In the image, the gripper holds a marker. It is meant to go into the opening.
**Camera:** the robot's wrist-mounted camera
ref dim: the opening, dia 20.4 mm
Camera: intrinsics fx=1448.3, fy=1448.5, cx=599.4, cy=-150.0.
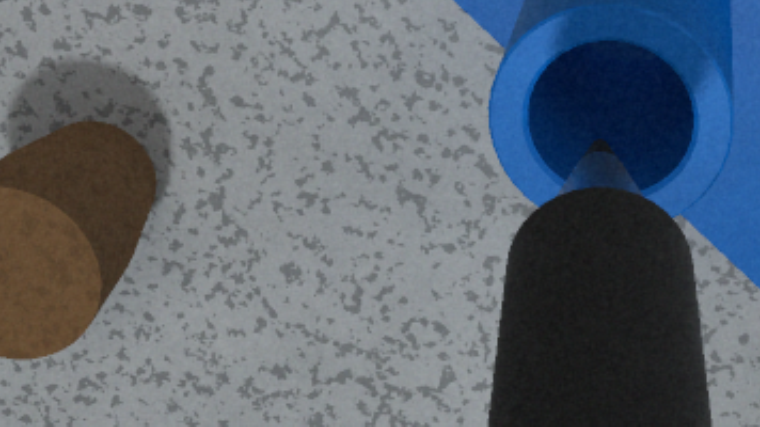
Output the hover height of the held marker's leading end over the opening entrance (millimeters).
7 mm
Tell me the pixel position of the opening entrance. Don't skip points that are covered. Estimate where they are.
(610, 121)
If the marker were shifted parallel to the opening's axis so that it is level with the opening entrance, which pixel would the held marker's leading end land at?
(604, 120)
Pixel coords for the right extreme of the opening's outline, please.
(692, 136)
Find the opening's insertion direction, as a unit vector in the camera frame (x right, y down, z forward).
[0.08, -0.24, 0.97]
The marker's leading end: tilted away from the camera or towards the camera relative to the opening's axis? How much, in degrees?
0 degrees
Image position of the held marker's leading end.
(599, 146)
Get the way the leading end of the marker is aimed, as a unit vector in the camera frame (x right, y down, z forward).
[0.00, -0.25, 0.97]
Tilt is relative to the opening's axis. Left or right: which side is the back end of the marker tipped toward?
Right
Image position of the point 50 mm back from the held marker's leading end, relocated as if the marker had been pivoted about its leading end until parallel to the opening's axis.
(552, 406)
